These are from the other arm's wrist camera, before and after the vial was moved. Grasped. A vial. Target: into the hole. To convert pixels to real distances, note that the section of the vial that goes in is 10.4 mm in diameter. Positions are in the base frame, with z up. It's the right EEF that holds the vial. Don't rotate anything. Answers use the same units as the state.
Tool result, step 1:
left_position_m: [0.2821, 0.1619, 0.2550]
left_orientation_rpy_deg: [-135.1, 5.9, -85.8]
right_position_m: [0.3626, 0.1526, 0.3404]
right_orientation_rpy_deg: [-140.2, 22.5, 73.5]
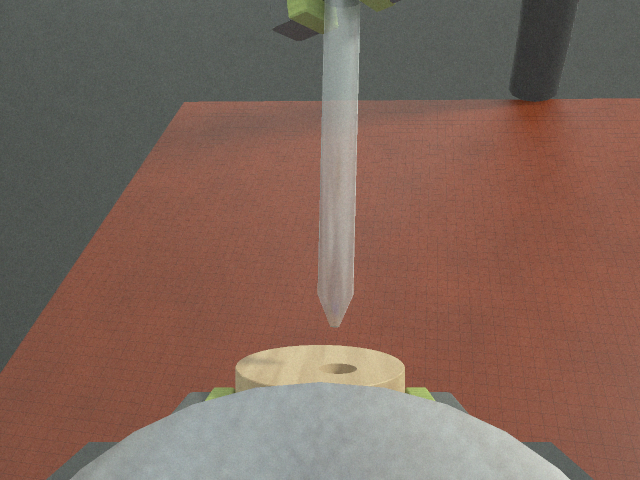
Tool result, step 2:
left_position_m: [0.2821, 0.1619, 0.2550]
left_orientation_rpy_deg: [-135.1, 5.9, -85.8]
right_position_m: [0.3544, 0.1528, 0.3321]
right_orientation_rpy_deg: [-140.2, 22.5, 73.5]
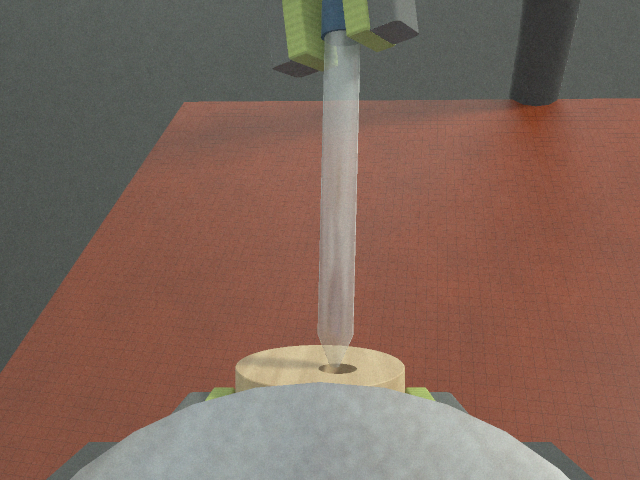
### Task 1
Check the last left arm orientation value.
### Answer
[-135.1, 5.9, -85.8]
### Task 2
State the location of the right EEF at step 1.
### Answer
[0.3626, 0.1526, 0.3404]
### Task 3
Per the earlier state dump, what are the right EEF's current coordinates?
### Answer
[0.3544, 0.1528, 0.3321]
